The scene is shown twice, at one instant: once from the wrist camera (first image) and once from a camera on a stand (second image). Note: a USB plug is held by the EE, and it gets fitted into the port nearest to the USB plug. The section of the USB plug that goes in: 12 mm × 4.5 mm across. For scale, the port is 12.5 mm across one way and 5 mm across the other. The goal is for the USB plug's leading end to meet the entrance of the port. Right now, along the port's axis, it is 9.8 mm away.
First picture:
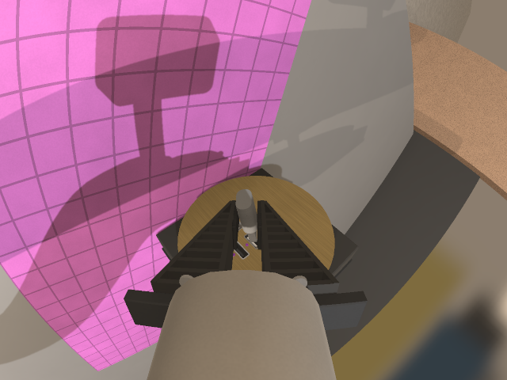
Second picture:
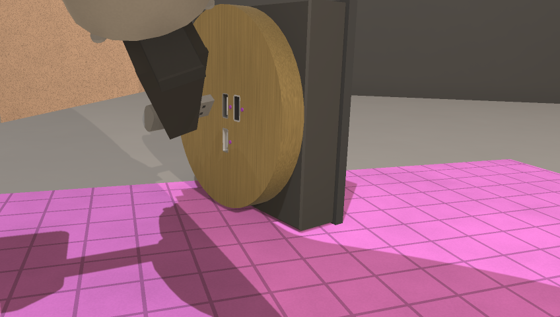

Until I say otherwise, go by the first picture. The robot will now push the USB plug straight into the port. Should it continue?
No. Swing the USB plug's rear end 8° to the right and 2° toward the viewer, pivoting on its tip. Roll it 41° anticlockwise, as seen from its rear end. Shift the USB plug 1.1 mm away from the viewer. Then push it straight in.
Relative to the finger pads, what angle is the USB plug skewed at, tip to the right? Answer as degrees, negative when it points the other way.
+9
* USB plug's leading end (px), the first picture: [253, 234]
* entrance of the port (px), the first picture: [253, 240]
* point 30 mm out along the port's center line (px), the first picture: [252, 215]
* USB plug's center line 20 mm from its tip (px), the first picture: [248, 215]
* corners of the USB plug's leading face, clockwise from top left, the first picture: [250, 227], [256, 226], [257, 242], [249, 242]
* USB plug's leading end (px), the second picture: [209, 104]
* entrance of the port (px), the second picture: [225, 105]
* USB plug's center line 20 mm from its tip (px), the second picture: [176, 112]
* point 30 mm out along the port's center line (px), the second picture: [173, 109]
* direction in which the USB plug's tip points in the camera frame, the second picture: [0.73, -0.26, 0.63]
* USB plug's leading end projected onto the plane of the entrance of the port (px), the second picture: [225, 104]
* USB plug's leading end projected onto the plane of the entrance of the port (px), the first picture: [253, 241]
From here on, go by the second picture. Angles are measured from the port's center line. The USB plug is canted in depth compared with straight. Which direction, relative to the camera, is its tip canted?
Away from the camera
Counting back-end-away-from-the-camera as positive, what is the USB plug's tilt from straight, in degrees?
-4 degrees
